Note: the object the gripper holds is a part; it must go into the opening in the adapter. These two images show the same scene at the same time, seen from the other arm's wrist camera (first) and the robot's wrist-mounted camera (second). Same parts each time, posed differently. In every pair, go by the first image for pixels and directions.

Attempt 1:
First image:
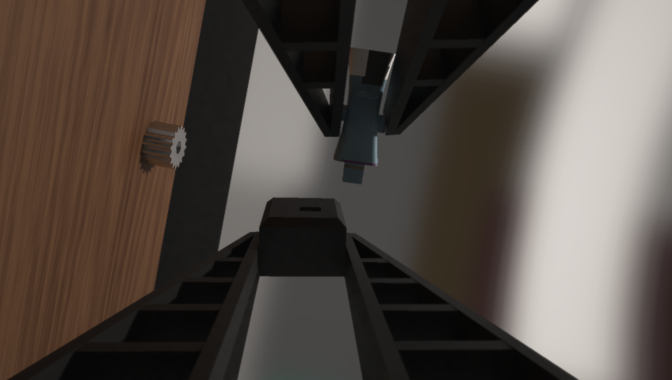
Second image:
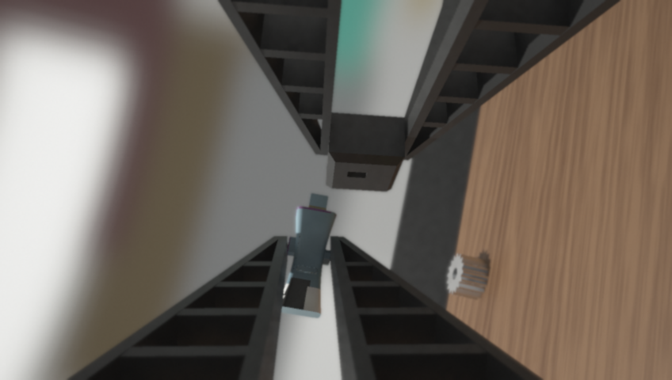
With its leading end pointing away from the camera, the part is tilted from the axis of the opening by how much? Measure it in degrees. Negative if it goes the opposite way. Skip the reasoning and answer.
0
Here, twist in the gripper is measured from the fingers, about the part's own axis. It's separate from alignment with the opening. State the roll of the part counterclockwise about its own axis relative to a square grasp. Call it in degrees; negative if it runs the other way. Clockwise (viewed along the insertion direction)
-3
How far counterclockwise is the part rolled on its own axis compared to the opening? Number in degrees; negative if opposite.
-3
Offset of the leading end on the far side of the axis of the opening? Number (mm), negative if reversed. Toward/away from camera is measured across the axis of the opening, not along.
+0.6
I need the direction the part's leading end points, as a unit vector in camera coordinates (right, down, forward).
[-0.14, 0.96, 0.24]

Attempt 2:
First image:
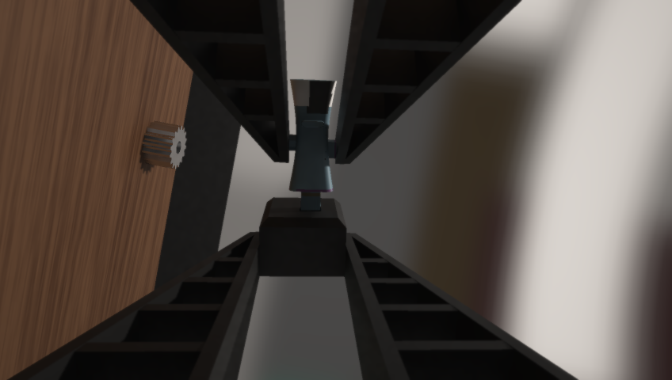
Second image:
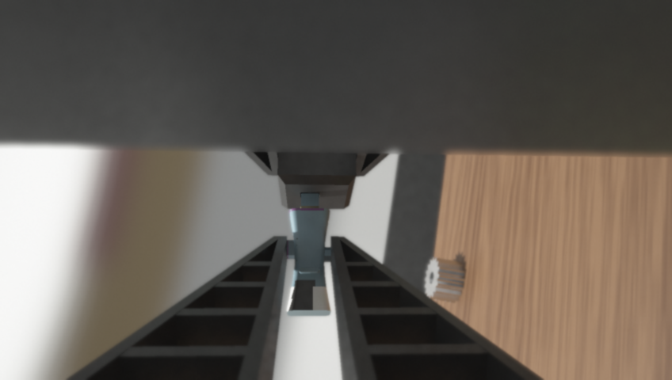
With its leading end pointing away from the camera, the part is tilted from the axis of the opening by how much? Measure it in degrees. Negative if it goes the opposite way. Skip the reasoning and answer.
0
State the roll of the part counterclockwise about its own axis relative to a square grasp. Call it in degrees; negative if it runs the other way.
0
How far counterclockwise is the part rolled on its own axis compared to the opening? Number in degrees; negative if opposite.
0
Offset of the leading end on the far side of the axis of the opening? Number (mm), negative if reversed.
0.0
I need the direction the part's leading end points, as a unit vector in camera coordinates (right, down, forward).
[-0.03, 0.97, 0.24]

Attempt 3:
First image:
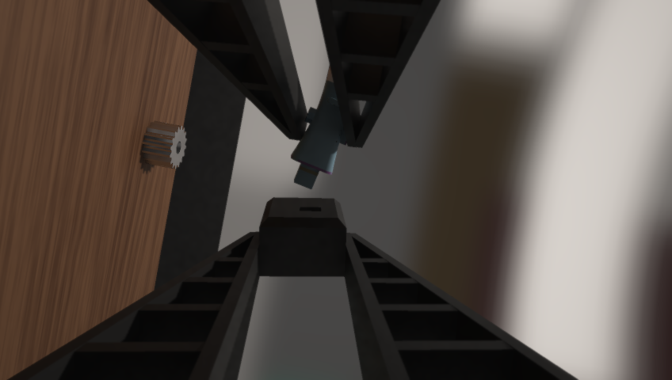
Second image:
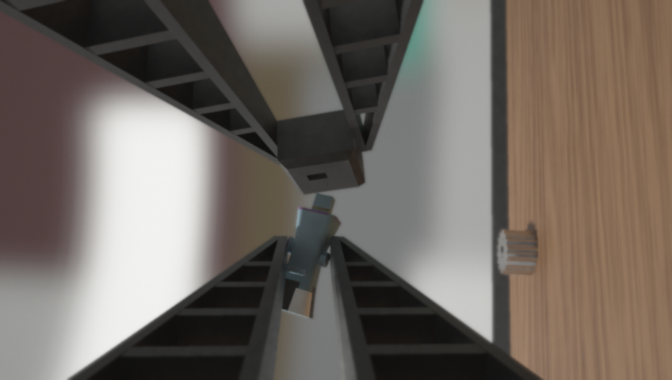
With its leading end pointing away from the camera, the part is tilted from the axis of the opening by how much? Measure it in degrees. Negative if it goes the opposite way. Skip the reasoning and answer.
-3
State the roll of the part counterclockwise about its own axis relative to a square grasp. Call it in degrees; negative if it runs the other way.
+16
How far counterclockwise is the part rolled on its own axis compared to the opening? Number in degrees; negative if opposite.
0
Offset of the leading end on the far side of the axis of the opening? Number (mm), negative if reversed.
+0.2
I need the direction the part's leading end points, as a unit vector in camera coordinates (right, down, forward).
[-0.39, 0.91, 0.16]

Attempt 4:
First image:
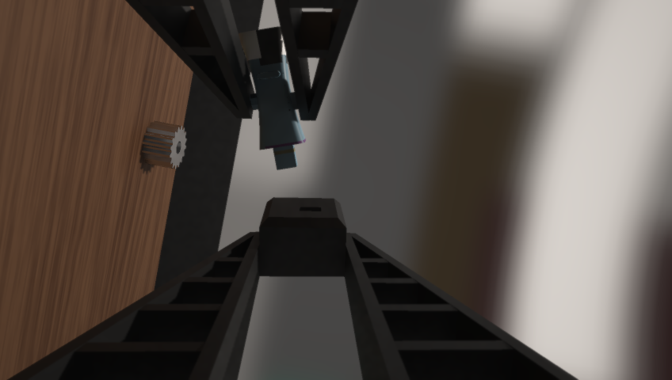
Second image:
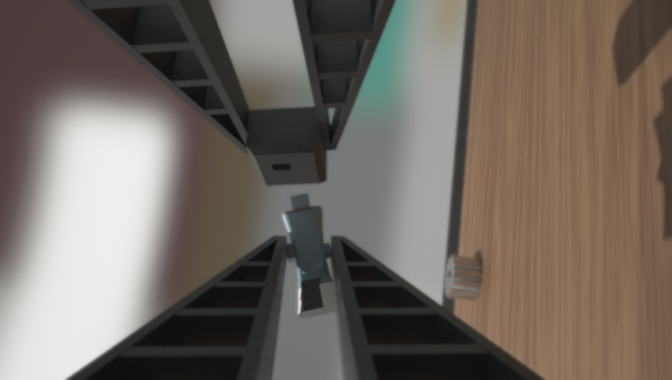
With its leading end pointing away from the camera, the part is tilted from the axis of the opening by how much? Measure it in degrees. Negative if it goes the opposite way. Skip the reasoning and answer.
-4
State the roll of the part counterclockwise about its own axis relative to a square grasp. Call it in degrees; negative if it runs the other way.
+4
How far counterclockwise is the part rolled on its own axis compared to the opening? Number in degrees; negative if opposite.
-3
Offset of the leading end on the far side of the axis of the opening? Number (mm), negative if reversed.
-2.3
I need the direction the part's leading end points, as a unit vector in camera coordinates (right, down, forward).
[0.16, 0.97, 0.18]

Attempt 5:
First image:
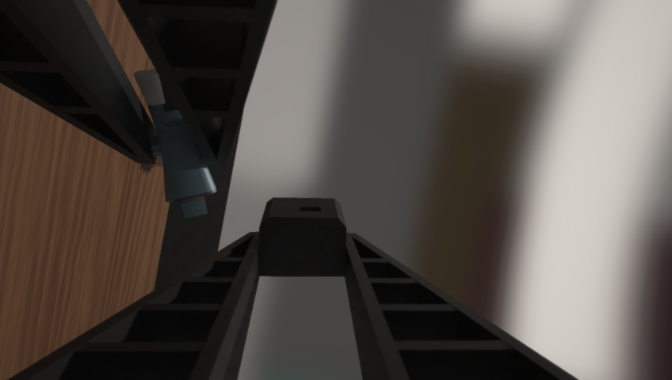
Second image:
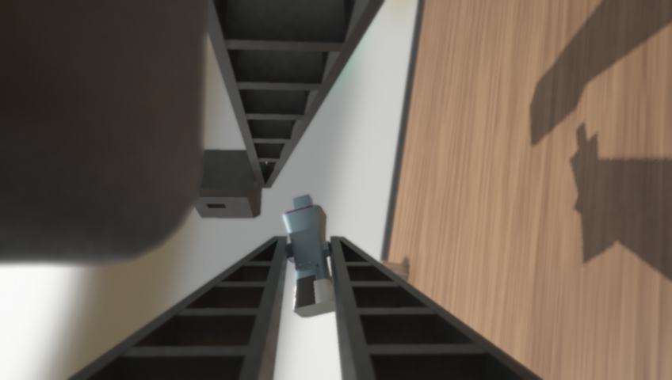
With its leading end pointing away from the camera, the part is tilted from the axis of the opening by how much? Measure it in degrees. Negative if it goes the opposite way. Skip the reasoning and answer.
+7
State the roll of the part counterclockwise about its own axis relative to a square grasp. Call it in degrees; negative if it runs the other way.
+18
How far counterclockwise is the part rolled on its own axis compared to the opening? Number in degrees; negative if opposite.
+17
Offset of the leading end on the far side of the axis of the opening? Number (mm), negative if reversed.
-9.6
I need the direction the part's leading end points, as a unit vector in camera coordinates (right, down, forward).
[0.09, 0.92, 0.38]
